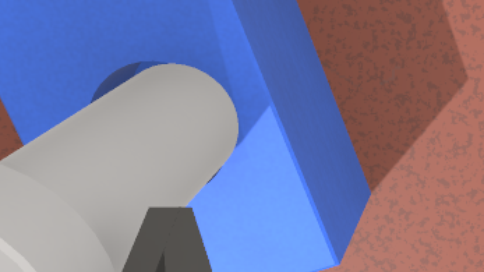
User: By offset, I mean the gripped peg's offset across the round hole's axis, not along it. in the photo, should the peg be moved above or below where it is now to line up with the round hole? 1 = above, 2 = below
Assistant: 2
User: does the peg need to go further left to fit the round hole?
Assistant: yes
